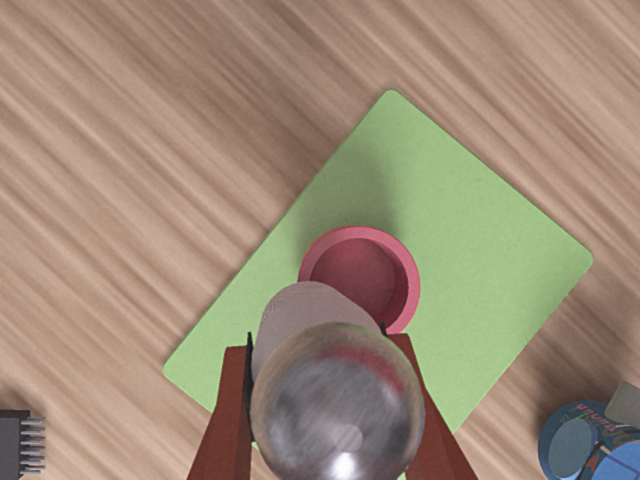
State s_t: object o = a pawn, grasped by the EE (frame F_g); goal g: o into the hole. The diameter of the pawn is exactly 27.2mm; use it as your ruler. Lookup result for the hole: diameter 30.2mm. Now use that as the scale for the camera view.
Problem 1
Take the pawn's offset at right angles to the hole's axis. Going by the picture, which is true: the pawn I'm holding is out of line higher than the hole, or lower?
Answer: lower

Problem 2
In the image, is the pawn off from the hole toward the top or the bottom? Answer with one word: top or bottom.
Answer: bottom

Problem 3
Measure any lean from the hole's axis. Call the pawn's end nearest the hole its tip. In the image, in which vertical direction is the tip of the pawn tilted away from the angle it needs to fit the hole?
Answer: Down

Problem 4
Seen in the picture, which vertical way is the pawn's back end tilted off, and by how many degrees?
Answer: Up, 3°

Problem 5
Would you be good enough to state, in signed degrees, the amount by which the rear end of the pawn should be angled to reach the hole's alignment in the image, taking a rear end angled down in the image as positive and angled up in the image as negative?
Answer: +3°

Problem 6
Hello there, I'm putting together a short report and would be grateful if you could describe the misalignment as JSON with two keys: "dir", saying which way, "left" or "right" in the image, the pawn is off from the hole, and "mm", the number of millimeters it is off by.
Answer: {"dir": "left", "mm": 15.3}

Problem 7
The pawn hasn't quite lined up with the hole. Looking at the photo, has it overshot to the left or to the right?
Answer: It has overshot to the left.

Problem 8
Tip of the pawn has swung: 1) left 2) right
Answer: 1
